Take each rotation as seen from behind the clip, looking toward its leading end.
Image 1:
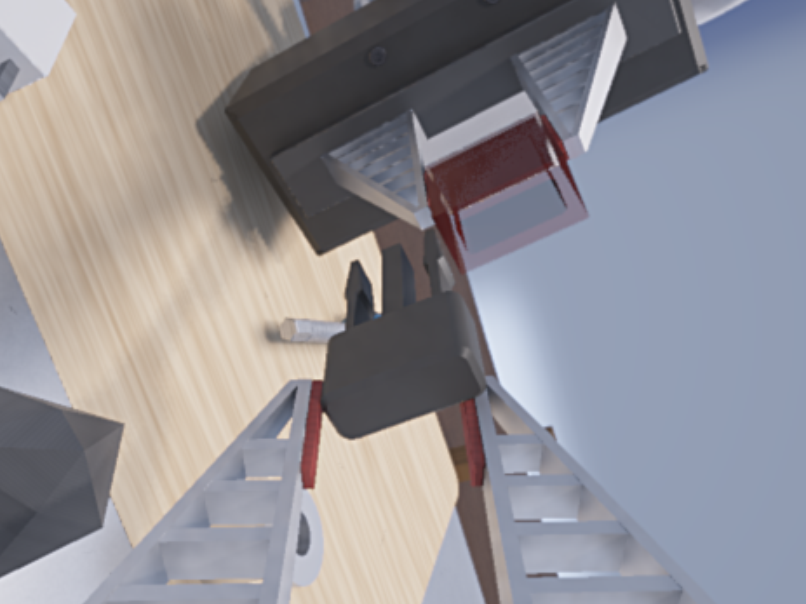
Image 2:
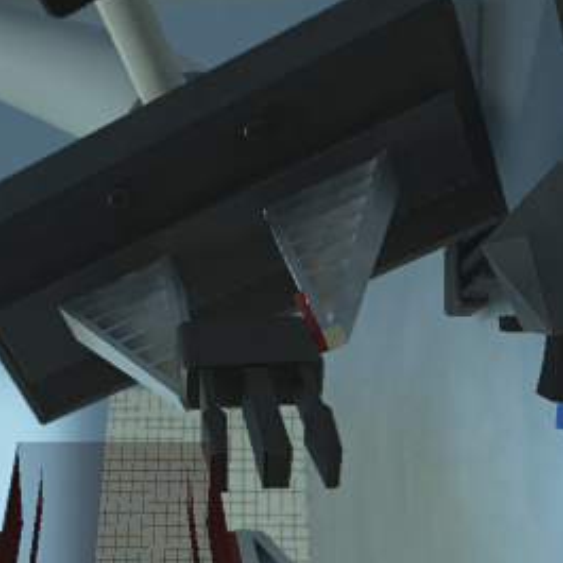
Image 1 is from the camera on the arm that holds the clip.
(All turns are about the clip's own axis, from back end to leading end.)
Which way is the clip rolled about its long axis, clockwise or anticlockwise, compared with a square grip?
anticlockwise
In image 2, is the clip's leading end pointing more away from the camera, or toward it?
toward
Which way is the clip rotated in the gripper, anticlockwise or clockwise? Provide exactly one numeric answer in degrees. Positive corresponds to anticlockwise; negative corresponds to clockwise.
24
